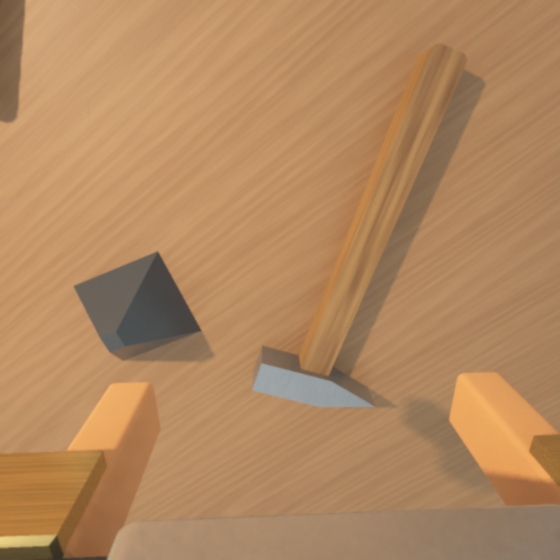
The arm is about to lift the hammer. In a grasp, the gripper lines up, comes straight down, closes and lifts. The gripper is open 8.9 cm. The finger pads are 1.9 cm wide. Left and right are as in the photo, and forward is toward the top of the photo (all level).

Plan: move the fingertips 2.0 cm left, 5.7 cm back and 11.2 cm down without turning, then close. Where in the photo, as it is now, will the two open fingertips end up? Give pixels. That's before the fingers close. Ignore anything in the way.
[187, 359] and [322, 355]

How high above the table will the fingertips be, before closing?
0.3 cm

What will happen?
A finger hits the hammer on the way in.

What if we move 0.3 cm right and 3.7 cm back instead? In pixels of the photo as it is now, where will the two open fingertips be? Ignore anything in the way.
[180, 493] and [440, 483]

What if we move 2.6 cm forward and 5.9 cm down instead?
[191, 263] and [394, 259]
